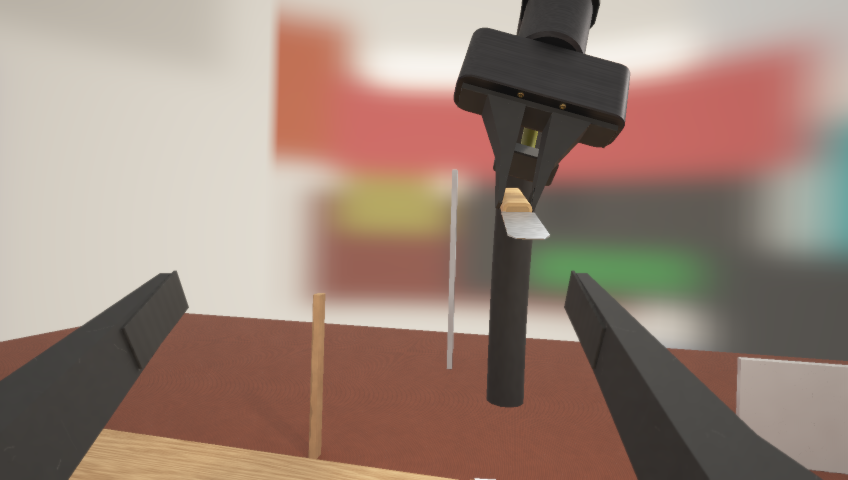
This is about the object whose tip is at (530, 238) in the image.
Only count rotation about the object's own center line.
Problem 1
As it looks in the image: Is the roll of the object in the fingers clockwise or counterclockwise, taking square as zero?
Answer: counterclockwise
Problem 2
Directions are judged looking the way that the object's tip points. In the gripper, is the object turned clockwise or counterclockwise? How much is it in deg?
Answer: 15 degrees clockwise
